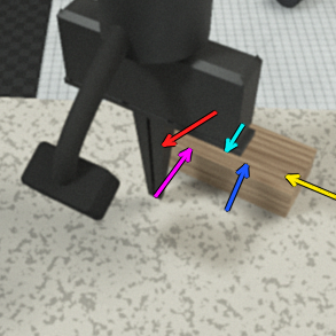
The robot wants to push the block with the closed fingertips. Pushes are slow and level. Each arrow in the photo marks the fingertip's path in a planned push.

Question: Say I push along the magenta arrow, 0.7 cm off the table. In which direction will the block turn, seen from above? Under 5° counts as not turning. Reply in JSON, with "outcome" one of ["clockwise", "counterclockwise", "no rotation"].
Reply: {"outcome": "clockwise"}
